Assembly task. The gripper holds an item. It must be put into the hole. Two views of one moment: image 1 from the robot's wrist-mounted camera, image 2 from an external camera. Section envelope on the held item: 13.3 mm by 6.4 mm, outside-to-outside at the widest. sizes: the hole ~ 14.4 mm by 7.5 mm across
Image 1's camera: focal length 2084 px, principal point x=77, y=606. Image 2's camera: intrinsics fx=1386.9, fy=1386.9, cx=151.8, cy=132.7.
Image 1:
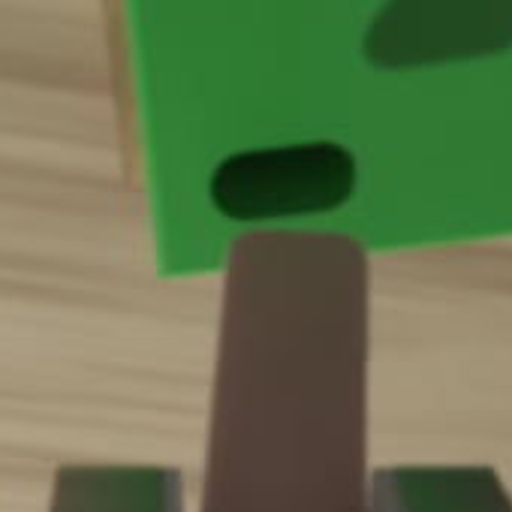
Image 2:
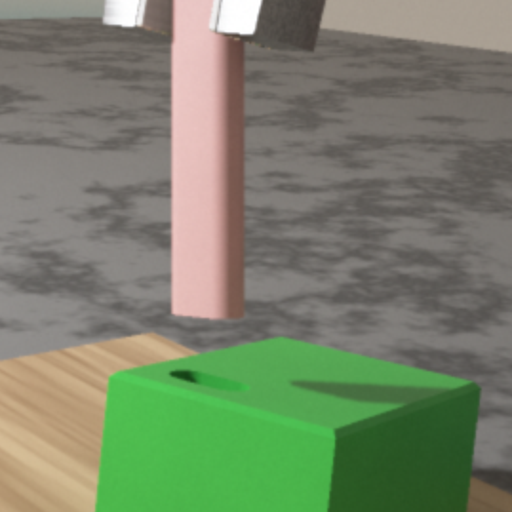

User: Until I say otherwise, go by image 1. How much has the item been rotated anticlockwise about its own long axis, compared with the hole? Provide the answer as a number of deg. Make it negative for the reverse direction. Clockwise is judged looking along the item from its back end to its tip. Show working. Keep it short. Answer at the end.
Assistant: Across its tip, its midline runs from x=225, y=257 to x=367, y=264
Matched to the hole, that would run from x=226, y=265 to x=367, y=256
So it's rolled about 8° clockwise
So: -8

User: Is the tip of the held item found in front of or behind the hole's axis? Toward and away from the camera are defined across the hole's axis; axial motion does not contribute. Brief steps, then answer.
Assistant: Image 1: tip at x=296, y=260, hole at x=283, y=182
Image 2: tip at x=207, y=314, hole at x=209, y=380
Let g be the gap along the axis, d the offset away from image 1's camera, and s the offset to the right in image 1
s ≈ -0.3 mm
In image 1 it looks 7.3 mm out along the axis: 0.47 g + 0.88 d = 7.3
In image 2 it looks 10.3 mm out along the axis: 0.97 g - 0.2 d - 0.1 s = 10.3
Solving: g = 11.1 mm, d = 2.4 mm
So: behind

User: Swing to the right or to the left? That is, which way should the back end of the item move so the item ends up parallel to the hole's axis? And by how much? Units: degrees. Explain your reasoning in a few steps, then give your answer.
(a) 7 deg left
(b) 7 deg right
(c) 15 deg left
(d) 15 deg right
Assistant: Tip at x=296, y=260
30 mm back along its center line: x=286, y=447
If it were straight, that would be at x=331, y=442
The difference has a component of 45.6 px to the left
At about 12.31 px/mm, that's 45.6 / 12.31 = 3.7 mm
Its back end leans asin(3.7 / 30) = 7° that way, so its tip points to the right
So: b
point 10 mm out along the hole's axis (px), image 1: x=293, y=232
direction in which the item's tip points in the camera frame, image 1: [0.11, -0.64, 0.76]
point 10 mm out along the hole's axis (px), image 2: x=215, y=320
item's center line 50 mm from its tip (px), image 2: x=207, y=5
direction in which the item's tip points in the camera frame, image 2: [0.00, 1.00, -0.01]
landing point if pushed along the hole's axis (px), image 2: x=200, y=382
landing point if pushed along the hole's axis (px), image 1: x=285, y=204

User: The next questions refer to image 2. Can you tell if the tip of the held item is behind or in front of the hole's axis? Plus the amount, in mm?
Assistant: in front, 2.0 mm

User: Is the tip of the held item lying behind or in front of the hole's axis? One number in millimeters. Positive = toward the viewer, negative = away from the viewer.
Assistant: 2.0
